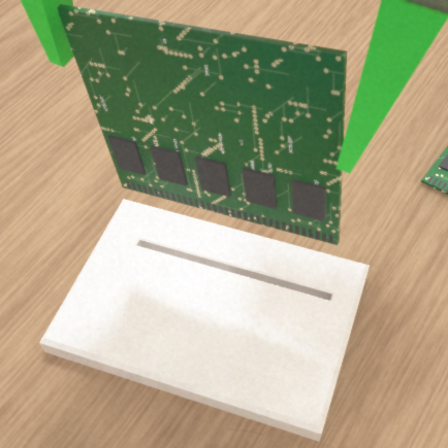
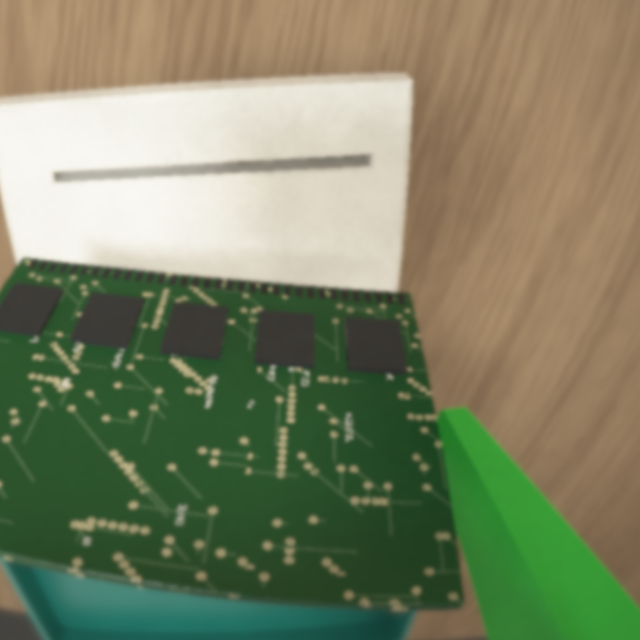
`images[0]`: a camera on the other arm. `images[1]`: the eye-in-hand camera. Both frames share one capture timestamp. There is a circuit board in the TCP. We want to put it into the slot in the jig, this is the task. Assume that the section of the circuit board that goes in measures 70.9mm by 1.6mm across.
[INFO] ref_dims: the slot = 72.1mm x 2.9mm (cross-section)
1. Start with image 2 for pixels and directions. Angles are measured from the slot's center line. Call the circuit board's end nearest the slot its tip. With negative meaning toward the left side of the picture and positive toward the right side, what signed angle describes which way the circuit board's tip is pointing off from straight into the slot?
+6°

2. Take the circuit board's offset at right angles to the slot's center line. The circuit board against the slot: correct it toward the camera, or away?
toward the camera

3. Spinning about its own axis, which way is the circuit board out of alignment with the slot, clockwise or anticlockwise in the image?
It's out clockwise.

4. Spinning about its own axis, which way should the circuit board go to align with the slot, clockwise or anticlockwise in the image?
It should go anticlockwise.

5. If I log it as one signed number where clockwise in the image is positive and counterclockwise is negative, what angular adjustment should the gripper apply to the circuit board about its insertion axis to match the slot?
-5°
